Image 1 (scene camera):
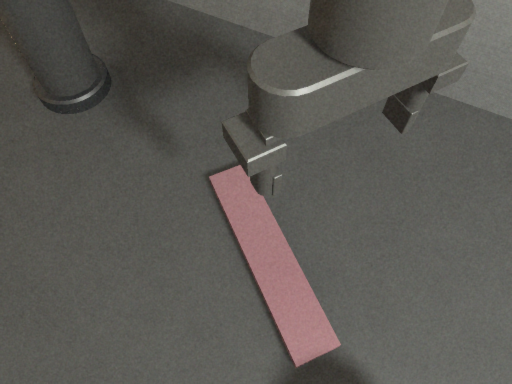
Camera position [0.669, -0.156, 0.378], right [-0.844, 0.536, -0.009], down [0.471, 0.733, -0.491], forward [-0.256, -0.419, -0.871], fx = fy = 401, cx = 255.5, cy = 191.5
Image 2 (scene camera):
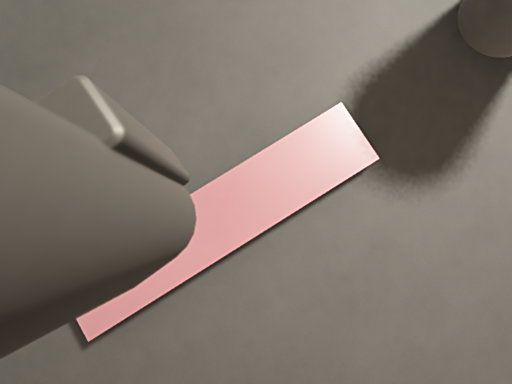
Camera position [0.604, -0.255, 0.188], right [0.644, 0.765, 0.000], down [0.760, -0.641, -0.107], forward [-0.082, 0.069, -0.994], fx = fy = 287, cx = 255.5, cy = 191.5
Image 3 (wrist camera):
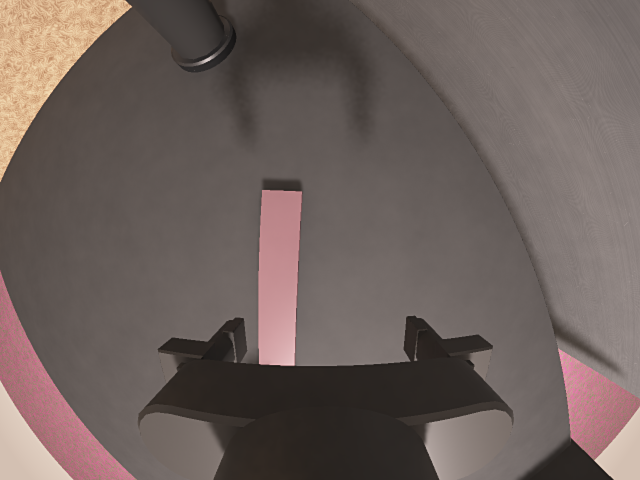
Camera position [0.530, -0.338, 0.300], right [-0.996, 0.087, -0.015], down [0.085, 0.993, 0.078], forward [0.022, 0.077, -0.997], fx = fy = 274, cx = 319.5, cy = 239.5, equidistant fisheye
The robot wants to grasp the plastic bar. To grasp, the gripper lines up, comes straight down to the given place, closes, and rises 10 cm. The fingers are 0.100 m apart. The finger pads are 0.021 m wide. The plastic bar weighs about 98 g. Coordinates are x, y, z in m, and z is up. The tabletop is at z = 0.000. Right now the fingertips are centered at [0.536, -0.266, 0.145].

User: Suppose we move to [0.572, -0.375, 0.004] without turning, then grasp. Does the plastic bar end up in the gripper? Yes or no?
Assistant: Yes

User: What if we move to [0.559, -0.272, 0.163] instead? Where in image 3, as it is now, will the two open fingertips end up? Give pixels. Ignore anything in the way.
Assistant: [200, 338] and [373, 342]

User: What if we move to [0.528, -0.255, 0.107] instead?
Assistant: [271, 328] and [400, 325]

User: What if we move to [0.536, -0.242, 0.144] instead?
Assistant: [252, 366] and [403, 364]

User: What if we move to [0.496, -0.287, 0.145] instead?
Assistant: [303, 300] and [461, 294]
